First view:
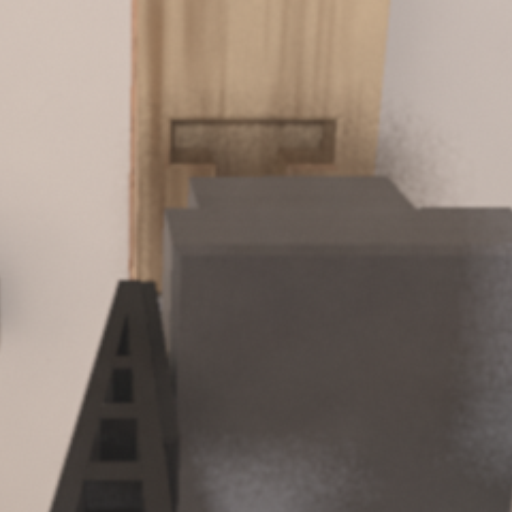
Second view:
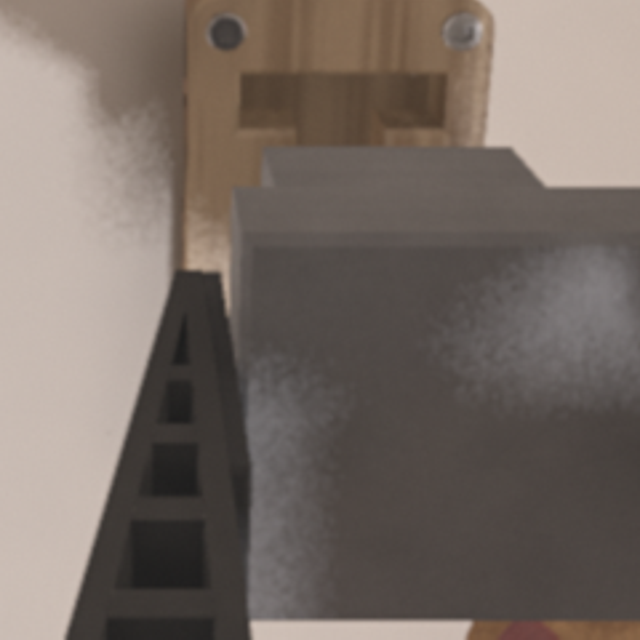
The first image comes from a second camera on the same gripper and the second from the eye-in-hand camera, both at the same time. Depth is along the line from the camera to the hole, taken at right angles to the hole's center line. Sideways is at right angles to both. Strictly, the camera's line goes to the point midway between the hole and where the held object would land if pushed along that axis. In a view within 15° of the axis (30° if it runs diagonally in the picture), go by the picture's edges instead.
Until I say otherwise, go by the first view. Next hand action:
It's lined up and straight, so guide it straight in.
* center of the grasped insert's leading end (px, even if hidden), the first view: (281, 263)
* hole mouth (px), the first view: (251, 198)
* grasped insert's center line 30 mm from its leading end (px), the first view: (328, 367)
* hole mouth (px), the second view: (340, 171)
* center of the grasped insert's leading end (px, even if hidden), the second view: (377, 254)
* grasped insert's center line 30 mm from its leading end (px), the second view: (437, 385)
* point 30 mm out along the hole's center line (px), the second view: (381, 261)
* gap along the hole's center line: 28.0 mm
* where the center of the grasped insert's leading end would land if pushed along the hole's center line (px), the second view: (340, 172)
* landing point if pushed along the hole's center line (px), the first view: (251, 198)
